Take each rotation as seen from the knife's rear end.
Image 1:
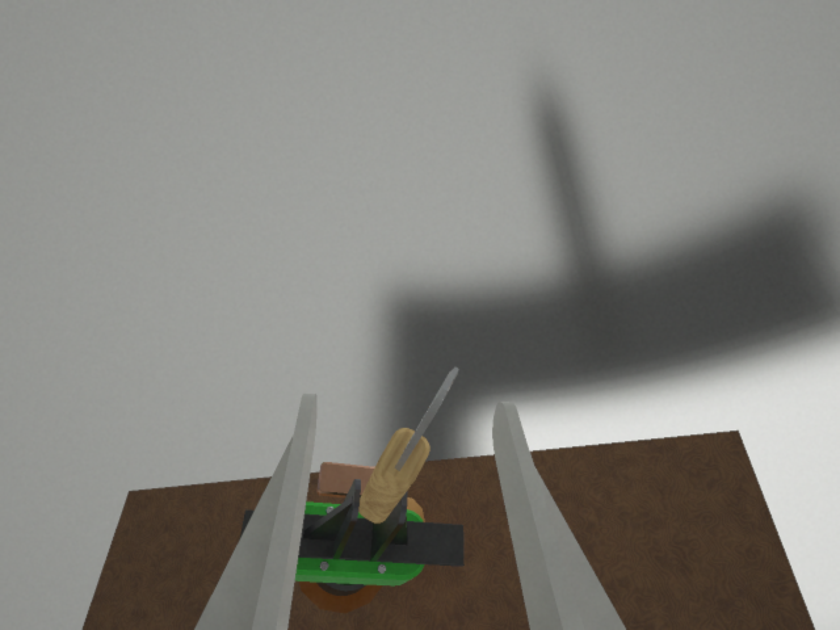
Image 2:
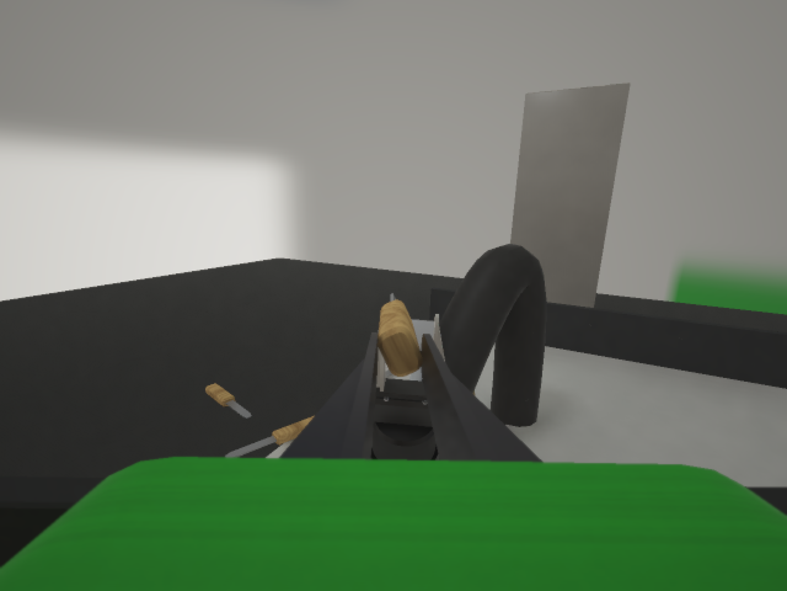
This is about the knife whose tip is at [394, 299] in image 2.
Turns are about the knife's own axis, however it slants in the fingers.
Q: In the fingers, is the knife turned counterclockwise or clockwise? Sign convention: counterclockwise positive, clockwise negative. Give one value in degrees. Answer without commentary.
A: 26
